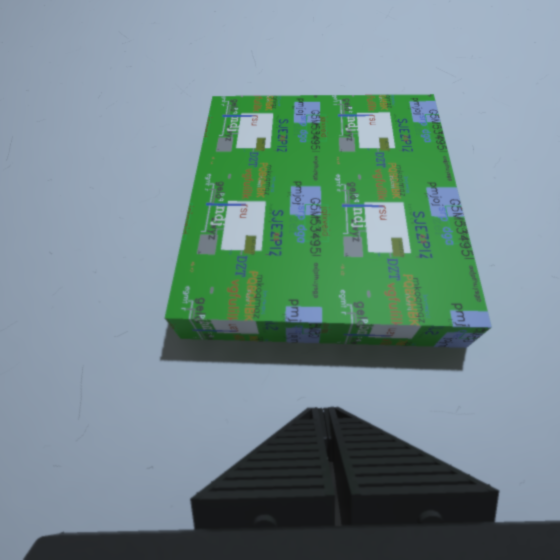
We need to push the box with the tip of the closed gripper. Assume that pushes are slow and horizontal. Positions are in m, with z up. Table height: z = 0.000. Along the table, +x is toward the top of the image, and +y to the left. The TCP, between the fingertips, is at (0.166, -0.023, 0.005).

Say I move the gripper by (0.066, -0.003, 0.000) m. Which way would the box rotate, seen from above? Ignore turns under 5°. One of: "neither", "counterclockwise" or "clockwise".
neither
